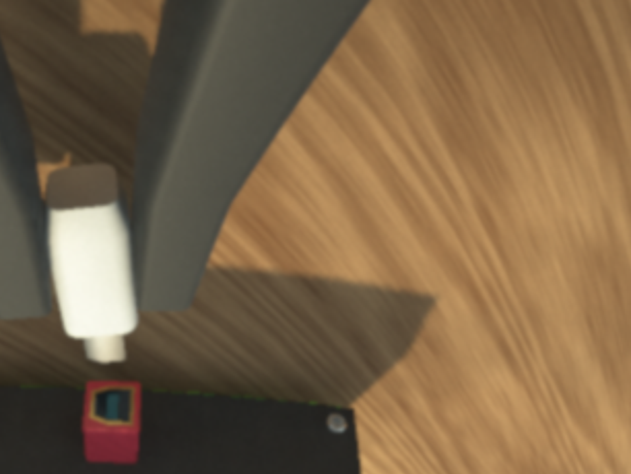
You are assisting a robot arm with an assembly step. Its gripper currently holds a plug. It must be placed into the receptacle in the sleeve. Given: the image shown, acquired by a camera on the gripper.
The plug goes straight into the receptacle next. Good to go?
No. Swing the plug's back end 3.7° right and 3.6° away from the camera, pivoting on its tip. Turn it 6.0° clockwise, as seen from its back end. Move the plug 1.1 mm right and 7.2 mm toward the camera. Then guide it straight in.
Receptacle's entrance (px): (112, 404)
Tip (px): (105, 345)
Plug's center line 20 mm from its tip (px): (96, 282)
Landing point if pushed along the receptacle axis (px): (106, 377)
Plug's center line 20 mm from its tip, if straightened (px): (103, 276)
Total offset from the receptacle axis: 7.2 mm
